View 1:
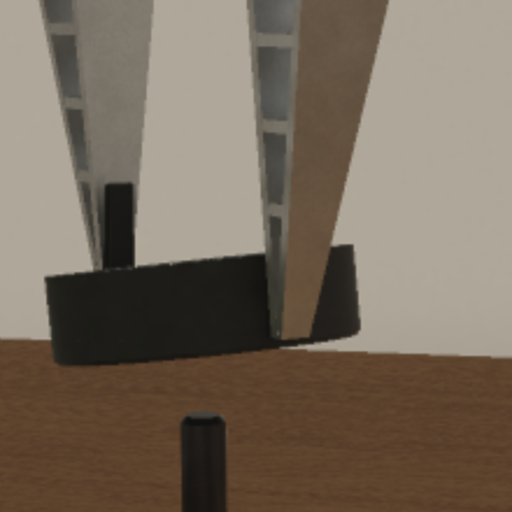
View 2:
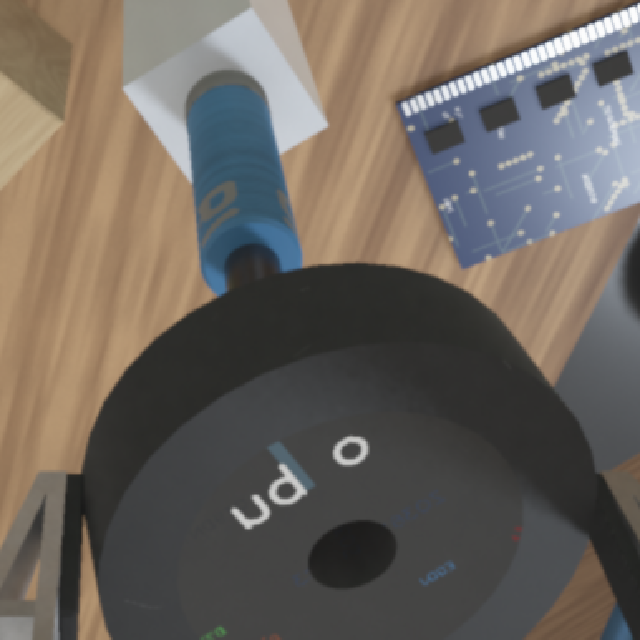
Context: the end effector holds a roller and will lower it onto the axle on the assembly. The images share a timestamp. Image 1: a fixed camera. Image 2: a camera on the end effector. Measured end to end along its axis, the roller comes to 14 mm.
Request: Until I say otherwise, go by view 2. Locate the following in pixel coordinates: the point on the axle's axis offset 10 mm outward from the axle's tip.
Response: (279, 438)

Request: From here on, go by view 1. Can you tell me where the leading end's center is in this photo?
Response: (207, 349)

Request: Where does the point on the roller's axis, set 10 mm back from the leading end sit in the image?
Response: (200, 287)

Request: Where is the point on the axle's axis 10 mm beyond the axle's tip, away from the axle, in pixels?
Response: (201, 353)

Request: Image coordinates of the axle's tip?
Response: (202, 414)

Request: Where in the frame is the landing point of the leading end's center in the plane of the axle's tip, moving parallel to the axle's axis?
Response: (208, 408)

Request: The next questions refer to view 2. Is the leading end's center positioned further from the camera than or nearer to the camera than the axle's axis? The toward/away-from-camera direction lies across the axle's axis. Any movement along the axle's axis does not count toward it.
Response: further

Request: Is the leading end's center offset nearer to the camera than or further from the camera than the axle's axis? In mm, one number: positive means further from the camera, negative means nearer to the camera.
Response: 3.6

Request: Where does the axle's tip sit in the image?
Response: (270, 381)

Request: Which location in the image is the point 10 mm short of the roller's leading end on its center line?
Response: (338, 523)

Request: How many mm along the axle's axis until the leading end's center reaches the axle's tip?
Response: 9.8 mm

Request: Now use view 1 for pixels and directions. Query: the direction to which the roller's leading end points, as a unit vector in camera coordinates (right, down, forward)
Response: [0.11, 0.98, 0.14]

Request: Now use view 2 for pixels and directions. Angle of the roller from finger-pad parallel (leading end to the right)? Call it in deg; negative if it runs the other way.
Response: -9

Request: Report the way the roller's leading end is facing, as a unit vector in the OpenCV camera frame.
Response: [-0.16, -0.48, 0.86]

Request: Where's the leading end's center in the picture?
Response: (310, 459)

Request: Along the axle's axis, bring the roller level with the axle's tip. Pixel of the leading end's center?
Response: (300, 402)

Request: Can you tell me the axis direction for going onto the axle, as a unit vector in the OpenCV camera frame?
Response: [0.00, -0.49, 0.87]

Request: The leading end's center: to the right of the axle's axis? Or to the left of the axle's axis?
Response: right

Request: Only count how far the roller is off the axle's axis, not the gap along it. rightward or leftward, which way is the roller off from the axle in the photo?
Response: rightward

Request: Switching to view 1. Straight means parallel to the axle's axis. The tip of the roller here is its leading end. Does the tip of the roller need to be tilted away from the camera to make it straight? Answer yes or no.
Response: yes

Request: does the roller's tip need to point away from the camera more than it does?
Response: yes
